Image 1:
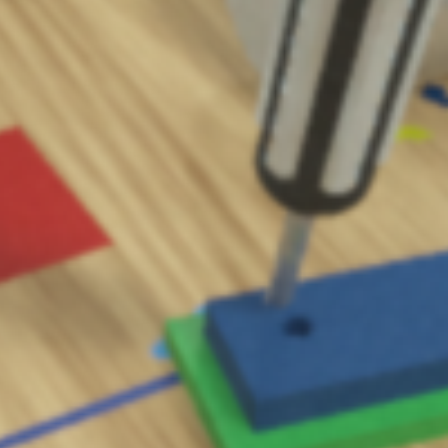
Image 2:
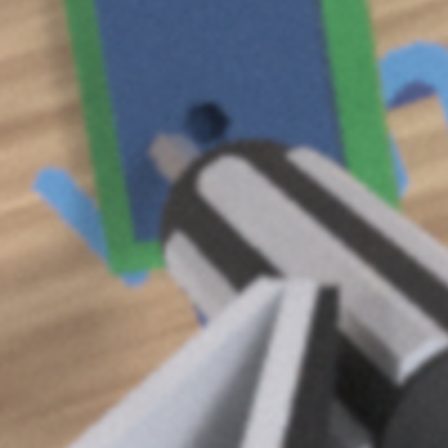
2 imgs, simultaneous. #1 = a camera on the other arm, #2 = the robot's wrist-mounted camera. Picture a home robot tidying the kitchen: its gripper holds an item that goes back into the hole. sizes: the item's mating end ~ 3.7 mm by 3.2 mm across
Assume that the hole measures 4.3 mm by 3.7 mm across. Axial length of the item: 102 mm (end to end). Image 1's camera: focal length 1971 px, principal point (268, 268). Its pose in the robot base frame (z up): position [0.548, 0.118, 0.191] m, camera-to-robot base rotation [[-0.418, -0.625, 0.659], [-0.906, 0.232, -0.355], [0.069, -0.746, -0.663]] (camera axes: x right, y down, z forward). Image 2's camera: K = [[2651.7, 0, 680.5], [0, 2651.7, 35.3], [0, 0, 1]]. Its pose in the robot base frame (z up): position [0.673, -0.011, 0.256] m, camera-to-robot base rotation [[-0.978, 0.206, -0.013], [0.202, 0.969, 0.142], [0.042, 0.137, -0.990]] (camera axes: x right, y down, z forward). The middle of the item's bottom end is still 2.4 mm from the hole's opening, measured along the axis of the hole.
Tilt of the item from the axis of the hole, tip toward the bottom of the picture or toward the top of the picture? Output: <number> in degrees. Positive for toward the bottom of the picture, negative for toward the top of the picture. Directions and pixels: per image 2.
-1

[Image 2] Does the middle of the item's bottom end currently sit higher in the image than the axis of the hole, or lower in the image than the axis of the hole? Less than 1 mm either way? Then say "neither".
lower

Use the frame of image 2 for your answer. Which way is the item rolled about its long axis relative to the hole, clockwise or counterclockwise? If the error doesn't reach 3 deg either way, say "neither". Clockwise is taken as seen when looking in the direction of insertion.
clockwise

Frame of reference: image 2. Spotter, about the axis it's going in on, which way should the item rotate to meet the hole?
Counterclockwise

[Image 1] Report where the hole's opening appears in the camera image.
(297, 325)

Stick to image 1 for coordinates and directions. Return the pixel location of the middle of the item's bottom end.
(278, 297)

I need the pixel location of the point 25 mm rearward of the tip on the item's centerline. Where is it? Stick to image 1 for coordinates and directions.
(304, 202)

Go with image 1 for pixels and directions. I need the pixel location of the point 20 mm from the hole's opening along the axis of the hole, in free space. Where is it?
(309, 210)

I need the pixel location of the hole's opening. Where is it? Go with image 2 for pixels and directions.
(205, 123)

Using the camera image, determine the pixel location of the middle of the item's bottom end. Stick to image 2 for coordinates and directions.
(168, 150)

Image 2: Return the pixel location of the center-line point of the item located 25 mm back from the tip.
(226, 205)

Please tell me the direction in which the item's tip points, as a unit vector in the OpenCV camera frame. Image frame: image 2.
[-0.37, -0.14, 0.92]

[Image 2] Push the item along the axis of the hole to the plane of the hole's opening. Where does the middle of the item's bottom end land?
(172, 145)

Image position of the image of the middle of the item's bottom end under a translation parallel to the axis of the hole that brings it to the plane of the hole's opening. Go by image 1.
(277, 310)

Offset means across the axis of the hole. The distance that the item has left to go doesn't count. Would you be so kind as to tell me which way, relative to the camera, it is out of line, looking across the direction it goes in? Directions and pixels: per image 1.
Away from the camera
